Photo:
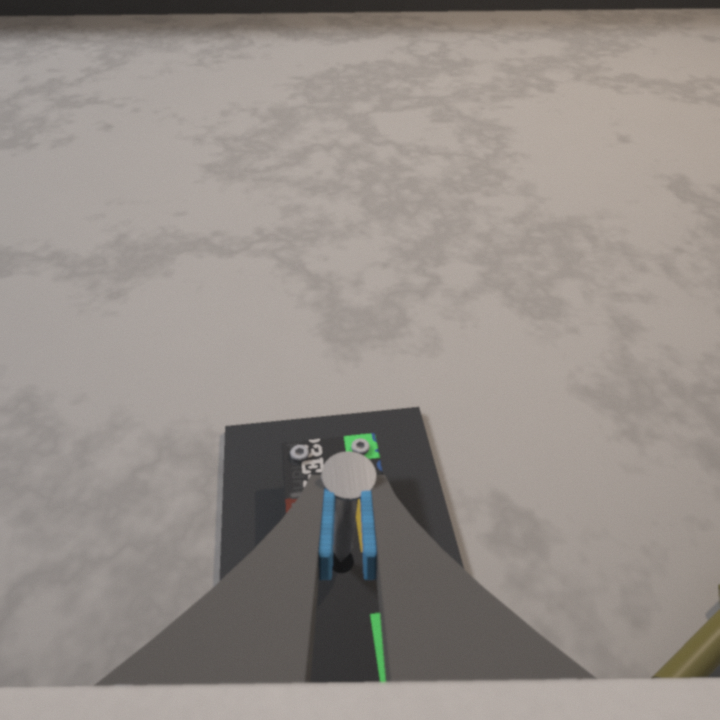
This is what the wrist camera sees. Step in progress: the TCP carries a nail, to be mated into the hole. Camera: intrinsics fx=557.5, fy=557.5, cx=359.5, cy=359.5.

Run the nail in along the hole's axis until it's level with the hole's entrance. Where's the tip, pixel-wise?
[340, 560]
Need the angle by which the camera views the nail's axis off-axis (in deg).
24.8
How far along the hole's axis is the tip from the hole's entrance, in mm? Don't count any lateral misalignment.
0.2 mm
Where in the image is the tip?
[340, 560]
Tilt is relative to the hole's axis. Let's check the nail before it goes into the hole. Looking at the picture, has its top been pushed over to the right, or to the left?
Right
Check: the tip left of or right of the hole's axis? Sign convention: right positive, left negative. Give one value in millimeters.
-0.2
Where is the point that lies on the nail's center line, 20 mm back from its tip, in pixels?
[344, 523]
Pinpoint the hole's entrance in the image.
[341, 561]
